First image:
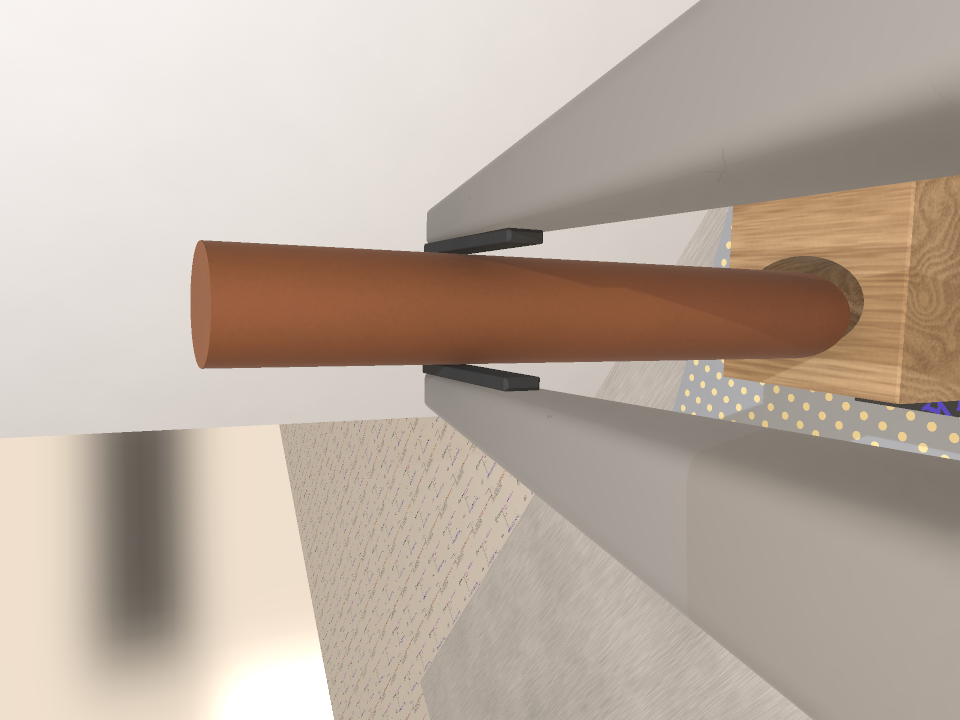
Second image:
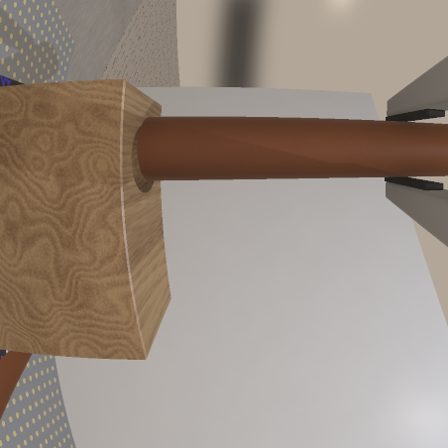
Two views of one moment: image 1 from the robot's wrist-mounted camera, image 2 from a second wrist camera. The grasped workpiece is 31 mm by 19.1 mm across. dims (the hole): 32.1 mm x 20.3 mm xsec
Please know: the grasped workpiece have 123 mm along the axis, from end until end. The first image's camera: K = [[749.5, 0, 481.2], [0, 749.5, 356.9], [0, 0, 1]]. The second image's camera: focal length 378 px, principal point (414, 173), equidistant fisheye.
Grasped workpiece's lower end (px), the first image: (789, 315)
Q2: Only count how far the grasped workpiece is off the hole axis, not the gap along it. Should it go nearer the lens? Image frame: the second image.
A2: Yes
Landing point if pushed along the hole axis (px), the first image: (792, 315)
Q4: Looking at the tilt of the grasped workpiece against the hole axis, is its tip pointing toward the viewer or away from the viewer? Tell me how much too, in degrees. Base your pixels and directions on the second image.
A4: 0°
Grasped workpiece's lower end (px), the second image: (150, 148)
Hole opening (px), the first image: (798, 302)
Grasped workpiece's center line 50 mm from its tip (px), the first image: (602, 311)
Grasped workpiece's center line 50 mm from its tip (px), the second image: (305, 148)
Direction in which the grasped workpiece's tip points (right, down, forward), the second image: [-0.90, 0.01, -0.44]
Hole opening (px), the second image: (145, 158)
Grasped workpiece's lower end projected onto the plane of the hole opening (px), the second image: (146, 148)
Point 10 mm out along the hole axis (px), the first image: (765, 301)
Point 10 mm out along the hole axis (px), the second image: (176, 158)
